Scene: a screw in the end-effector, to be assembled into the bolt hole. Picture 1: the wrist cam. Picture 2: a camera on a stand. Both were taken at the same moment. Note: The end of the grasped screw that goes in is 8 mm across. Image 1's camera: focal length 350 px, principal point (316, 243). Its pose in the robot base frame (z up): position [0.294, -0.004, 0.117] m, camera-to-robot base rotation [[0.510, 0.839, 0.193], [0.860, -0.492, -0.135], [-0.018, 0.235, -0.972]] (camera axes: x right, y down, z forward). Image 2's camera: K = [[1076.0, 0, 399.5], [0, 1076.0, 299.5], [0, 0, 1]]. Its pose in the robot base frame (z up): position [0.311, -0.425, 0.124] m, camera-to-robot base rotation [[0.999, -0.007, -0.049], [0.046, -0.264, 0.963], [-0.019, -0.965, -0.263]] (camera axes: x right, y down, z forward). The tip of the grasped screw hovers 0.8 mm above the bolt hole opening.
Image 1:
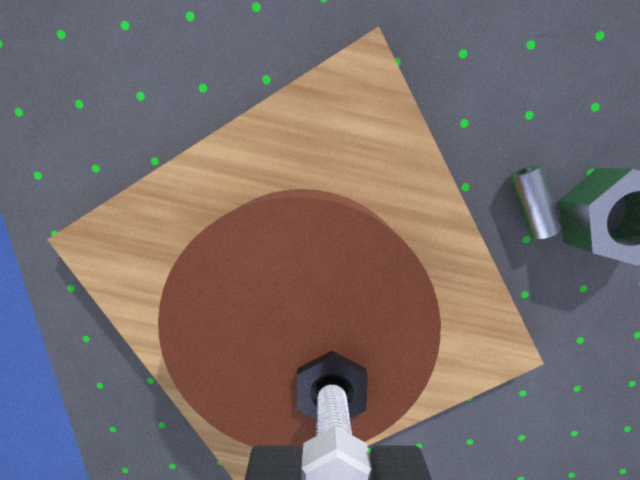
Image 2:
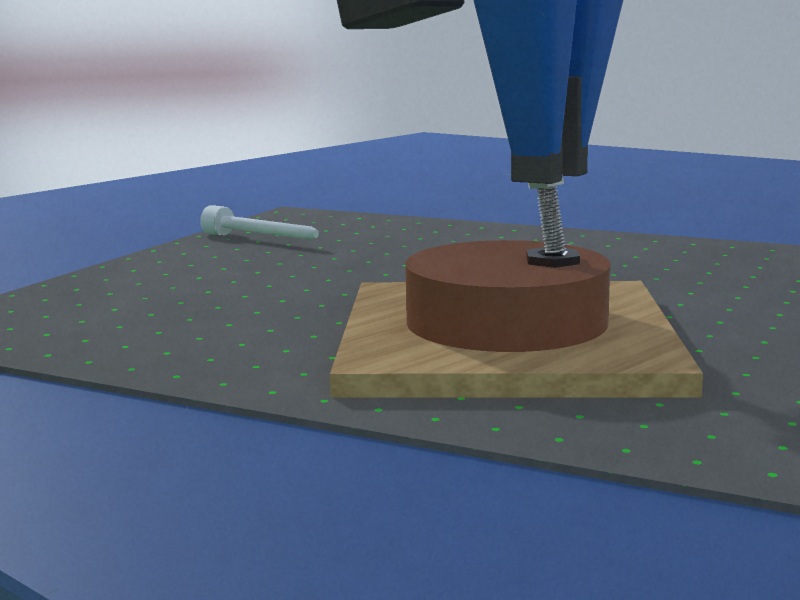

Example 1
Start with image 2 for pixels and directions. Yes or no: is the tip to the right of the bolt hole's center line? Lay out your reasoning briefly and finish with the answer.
Tip at (555, 250), bolt hole at (552, 252)
Gap along the axis ≈ 0.8 mm
Pushed straight in, it lands at (555, 253)
Its miss has a component of 2.7 px to the right
Scale that way ≈ 2.72 px/mm
Offset = 2.7 / 2.72 = 1.0 mm
Final answer: Yes

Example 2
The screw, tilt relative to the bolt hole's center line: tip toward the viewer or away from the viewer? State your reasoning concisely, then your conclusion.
Tip at (555, 250)
20 mm back along its center line: (547, 197)
If it were straight, that would be at (556, 197)
The difference has a component of 0.7 px away from the viewer
At about 0.47 px/mm, that's 0.7 / 0.47 = 1.5 mm
Its tail end leans asin(1.5 / 20) = 4° that way, so its tip points toward the viewer
Final answer: Toward

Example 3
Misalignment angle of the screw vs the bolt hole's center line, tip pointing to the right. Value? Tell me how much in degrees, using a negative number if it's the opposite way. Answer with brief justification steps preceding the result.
Tip at (555, 250)
20 mm back along its center line: (547, 197)
If it were straight, that would be at (556, 197)
The difference has a component of 8.7 px to the left
At about 2.76 px/mm, that's 8.7 / 2.76 = 3.2 mm
Its tail end leans asin(3.2 / 20) = 9° that way, so its tip points to the right
Final answer: 9
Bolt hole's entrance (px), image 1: (331, 393)
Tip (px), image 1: (332, 398)
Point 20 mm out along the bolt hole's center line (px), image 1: (334, 454)
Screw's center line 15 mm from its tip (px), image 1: (333, 432)
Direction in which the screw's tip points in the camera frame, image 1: [0.02, -0.06, 1.00]
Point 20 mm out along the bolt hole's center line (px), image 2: (553, 199)
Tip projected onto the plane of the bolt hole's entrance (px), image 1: (331, 396)
